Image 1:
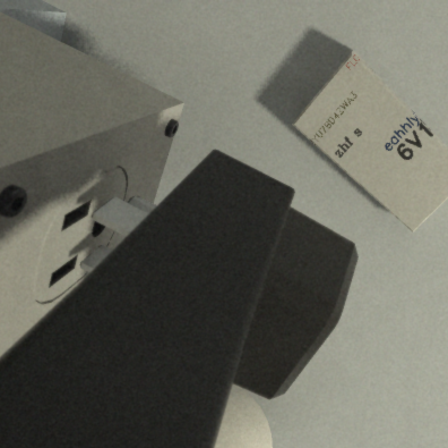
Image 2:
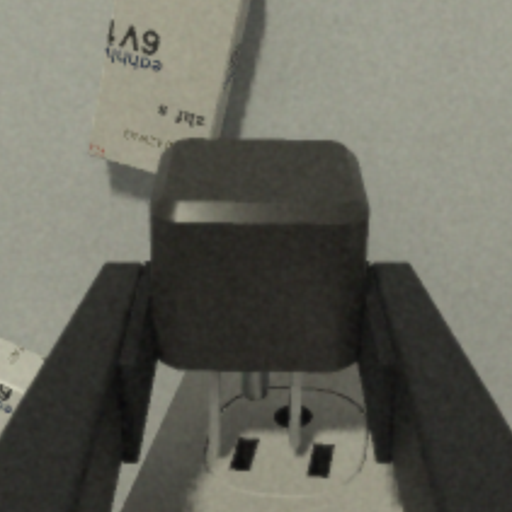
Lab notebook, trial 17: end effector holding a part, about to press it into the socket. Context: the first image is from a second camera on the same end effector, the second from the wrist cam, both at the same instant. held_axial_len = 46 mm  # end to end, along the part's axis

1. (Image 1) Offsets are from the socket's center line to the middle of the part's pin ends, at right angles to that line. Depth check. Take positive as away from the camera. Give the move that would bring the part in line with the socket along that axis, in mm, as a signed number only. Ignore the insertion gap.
+2.9

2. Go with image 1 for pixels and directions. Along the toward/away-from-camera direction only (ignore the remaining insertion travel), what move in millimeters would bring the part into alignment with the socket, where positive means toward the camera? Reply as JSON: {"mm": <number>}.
{"mm": -2.9}

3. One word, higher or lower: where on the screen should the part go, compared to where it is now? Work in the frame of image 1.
lower

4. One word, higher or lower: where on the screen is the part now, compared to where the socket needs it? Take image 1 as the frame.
higher

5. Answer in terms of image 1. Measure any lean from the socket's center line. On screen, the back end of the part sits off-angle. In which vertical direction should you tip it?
Up

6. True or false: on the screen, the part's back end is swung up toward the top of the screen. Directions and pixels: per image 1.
False

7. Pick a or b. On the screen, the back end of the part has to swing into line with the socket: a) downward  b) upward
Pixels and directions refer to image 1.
b
